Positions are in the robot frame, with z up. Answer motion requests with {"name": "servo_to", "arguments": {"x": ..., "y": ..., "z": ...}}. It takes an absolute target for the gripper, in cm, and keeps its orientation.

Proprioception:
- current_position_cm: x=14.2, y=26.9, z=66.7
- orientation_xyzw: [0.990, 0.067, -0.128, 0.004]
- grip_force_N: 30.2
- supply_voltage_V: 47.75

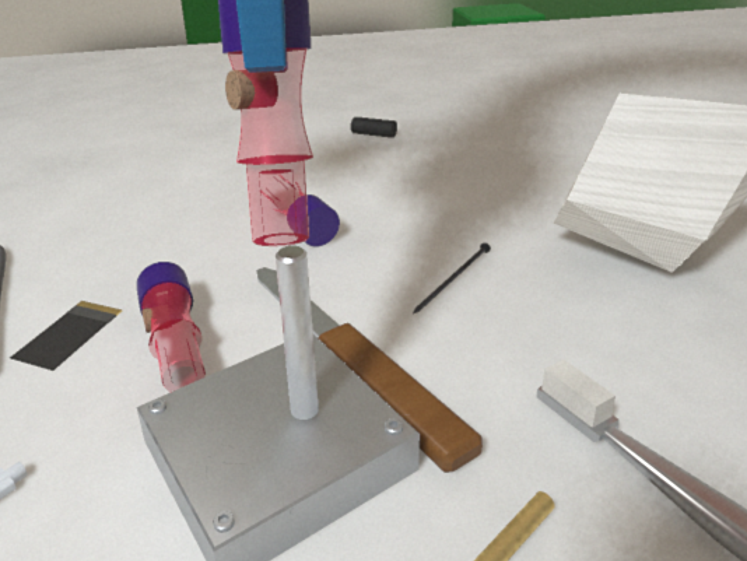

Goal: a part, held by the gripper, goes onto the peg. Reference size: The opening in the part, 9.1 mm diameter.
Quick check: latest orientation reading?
[0.990, 0.067, -0.128, 0.004]
